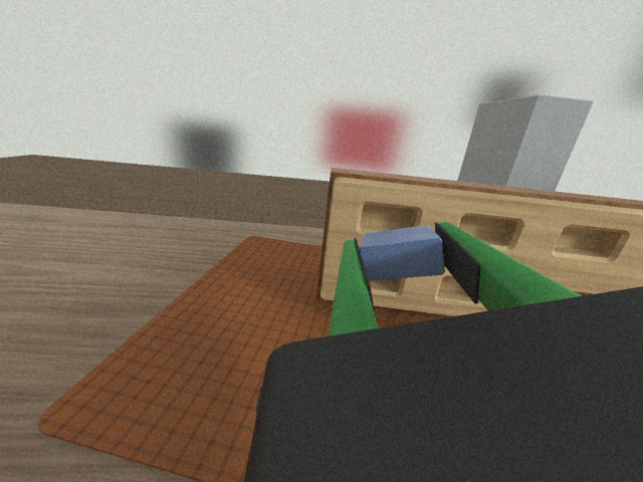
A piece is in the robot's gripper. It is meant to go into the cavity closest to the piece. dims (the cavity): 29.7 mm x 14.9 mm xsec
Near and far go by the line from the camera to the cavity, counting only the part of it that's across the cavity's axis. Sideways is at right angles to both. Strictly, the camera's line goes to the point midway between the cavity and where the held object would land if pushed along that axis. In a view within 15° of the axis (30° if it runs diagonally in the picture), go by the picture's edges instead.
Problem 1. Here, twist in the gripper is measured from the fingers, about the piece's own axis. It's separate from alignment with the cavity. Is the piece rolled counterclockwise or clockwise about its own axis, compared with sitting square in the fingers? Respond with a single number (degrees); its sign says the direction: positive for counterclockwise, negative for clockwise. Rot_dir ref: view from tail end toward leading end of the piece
-1
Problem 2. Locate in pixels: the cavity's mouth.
(388, 220)
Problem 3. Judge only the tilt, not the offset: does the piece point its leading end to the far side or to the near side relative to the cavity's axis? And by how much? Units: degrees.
12° to the far side
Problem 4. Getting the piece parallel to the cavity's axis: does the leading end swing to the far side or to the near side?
near side
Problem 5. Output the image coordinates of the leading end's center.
(397, 244)
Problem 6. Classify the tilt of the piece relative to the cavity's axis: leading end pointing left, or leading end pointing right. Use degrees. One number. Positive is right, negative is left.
+3
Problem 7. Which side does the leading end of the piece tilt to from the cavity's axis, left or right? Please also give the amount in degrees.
3° right
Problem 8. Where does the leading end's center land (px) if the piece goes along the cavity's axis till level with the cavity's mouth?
(387, 224)
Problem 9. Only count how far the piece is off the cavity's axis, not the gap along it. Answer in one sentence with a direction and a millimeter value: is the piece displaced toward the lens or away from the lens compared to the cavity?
It is displaced 1.4 mm away from the lens.
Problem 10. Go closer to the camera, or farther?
Closer.
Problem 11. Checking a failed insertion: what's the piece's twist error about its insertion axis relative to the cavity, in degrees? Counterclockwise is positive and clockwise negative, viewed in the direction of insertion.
17°
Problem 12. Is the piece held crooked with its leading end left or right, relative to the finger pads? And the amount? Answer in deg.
11° right
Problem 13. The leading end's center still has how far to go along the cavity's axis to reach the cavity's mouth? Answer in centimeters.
2.78 cm
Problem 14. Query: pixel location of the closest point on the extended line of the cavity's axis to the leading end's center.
(399, 240)
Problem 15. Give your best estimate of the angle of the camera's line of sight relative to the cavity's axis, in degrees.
21
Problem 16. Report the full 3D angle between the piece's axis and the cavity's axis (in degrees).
12
